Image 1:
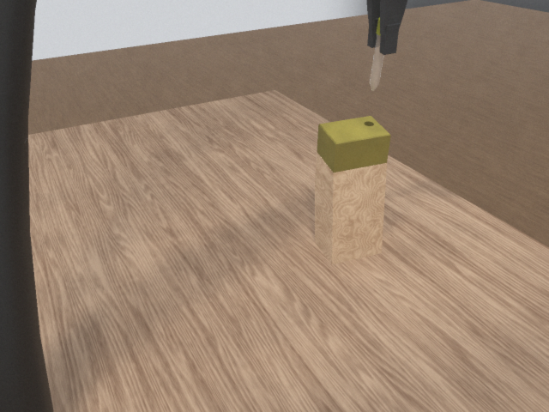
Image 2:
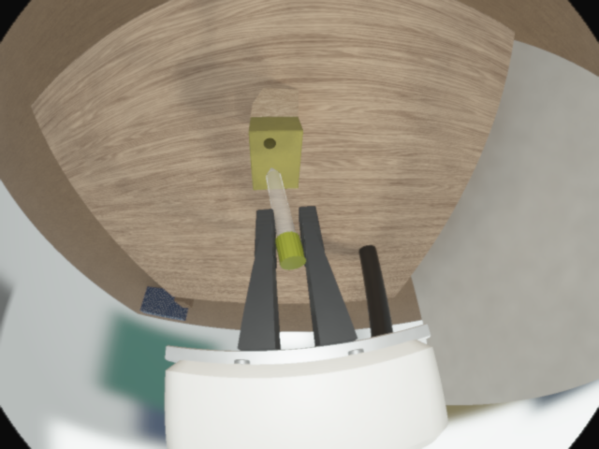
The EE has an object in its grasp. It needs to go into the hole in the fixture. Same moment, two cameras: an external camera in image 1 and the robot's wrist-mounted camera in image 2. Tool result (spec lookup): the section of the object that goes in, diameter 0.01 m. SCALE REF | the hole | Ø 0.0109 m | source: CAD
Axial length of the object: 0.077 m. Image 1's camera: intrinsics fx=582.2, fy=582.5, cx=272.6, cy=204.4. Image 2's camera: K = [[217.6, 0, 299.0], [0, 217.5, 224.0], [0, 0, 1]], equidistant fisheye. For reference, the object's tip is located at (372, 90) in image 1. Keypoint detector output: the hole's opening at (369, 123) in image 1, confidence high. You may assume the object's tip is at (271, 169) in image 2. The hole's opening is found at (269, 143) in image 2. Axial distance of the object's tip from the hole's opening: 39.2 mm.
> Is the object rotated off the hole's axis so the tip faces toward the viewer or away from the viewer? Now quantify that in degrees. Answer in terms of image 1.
away, 4 degrees
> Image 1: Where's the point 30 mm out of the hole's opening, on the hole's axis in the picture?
(372, 98)
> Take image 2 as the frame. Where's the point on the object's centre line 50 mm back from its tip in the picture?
(283, 221)
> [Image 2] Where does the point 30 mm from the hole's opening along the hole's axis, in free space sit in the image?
(270, 162)
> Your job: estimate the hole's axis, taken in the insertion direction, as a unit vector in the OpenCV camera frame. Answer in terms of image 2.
[-0.14, -0.75, 0.65]
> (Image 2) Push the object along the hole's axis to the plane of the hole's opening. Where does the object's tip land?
(270, 143)
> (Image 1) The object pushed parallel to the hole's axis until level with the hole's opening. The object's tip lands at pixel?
(368, 124)
